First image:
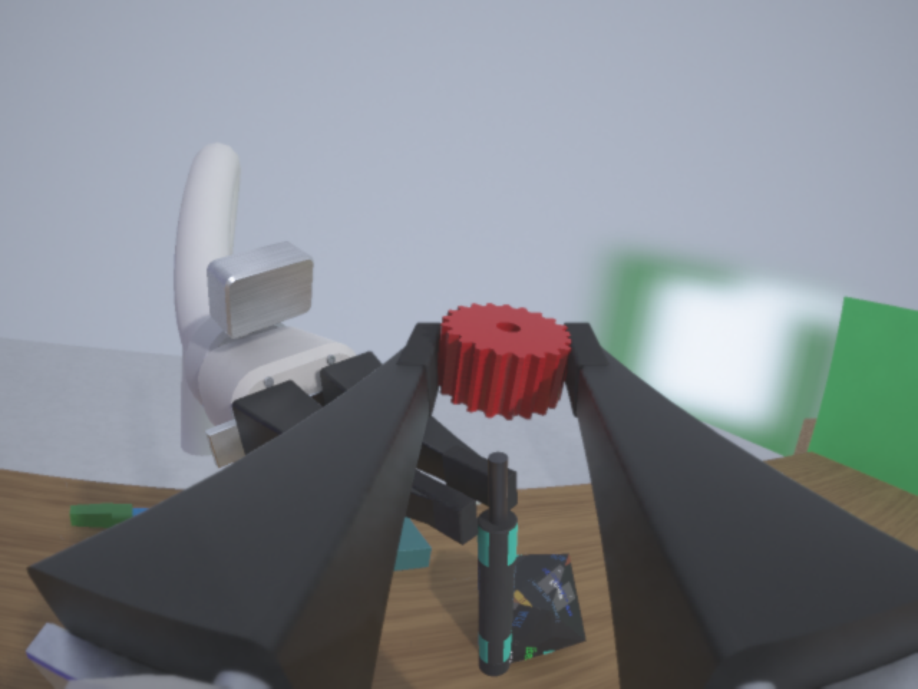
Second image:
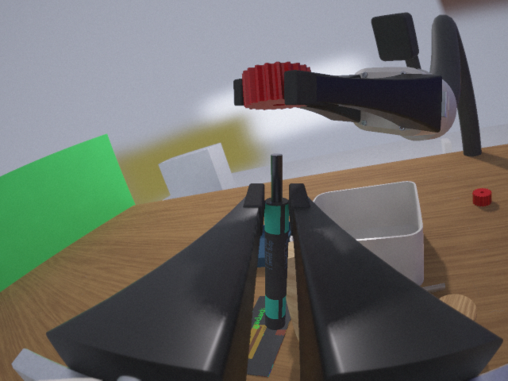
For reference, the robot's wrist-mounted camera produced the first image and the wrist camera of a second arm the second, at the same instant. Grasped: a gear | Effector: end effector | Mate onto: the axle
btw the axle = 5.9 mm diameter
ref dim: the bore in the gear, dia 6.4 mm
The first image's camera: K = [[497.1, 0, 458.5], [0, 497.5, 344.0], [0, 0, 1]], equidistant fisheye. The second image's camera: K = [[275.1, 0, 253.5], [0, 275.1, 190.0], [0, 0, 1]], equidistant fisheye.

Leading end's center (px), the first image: (498, 385)
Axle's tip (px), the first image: (498, 457)
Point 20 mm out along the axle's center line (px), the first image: (498, 396)
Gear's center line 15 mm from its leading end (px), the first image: (507, 333)
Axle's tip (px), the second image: (276, 154)
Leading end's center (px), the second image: (279, 104)
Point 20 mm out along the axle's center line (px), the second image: (276, 114)
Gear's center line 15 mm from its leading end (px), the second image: (276, 75)
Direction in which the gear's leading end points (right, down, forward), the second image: [0.07, 0.99, 0.15]
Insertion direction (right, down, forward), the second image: [0.03, 0.95, 0.30]
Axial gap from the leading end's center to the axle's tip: 24 mm
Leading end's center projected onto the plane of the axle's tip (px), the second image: (279, 154)
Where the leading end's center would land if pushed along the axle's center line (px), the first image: (498, 461)

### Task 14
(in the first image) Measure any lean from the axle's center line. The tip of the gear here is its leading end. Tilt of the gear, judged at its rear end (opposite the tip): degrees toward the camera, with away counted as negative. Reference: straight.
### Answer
3°

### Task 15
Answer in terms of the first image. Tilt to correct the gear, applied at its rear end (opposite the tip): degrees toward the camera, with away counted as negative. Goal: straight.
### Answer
-3°

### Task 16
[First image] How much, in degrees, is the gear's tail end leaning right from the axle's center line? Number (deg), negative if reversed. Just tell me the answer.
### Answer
9

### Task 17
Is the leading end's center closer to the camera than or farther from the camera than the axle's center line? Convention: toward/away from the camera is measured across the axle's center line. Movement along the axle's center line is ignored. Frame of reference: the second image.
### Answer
Farther
